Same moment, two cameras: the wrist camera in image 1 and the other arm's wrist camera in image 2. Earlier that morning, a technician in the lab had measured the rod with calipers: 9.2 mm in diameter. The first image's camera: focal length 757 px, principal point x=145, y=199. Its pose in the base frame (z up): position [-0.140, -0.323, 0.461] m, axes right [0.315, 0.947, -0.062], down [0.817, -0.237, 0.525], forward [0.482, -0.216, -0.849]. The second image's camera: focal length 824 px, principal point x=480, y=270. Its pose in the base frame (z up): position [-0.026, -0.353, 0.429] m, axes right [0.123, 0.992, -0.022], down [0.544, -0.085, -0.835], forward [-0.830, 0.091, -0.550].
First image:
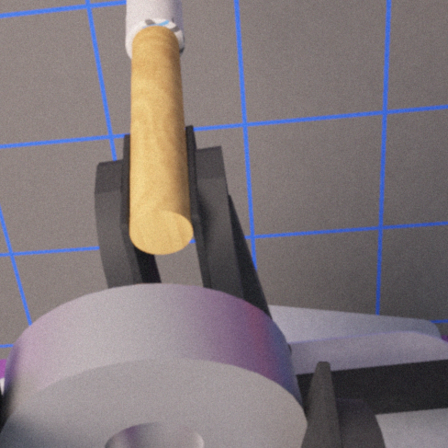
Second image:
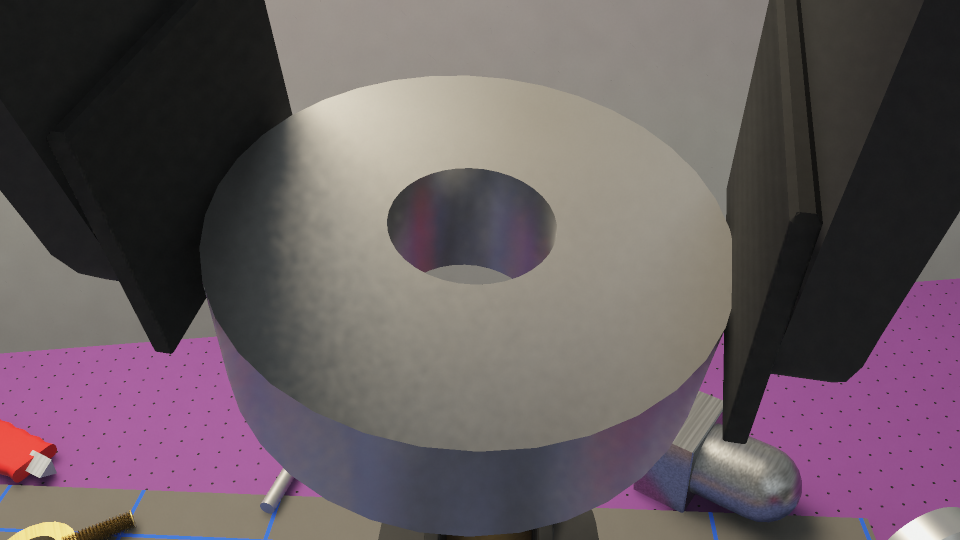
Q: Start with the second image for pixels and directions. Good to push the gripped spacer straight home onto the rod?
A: No. Swing the gripped spacer's back end 3° to the left, pivoting on its leading end. Move the gripped spacer 2 mm to the right. Then slide it straight on.
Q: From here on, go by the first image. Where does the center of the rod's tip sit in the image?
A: x=161, y=233
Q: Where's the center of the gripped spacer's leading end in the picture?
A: x=148, y=374
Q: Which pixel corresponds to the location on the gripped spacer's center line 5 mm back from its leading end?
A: x=151, y=409
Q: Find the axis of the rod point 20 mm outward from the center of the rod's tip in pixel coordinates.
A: x=164, y=346
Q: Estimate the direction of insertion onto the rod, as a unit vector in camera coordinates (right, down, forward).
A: [-0.01, -0.69, 0.72]
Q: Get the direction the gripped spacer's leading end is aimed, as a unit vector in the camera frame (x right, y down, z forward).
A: [-0.06, -0.68, 0.73]
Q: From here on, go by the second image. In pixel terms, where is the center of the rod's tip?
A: x=490, y=472
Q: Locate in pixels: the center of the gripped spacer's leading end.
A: x=465, y=318
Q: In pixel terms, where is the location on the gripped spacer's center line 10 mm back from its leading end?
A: x=472, y=222
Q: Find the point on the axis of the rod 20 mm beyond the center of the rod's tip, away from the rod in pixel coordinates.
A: x=494, y=341
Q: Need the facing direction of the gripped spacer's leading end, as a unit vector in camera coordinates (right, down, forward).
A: [-0.06, 0.69, 0.72]
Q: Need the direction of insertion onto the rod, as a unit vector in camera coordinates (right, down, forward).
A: [-0.01, 0.70, 0.72]
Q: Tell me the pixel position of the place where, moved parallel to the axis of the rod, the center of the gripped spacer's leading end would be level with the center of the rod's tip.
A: x=467, y=476
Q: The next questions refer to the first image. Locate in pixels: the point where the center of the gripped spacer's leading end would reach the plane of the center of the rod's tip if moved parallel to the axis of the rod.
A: x=146, y=238
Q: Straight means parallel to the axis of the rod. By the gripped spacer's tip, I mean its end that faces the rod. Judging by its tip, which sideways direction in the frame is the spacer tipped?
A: Left
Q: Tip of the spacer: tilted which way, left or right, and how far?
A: 3° to the left
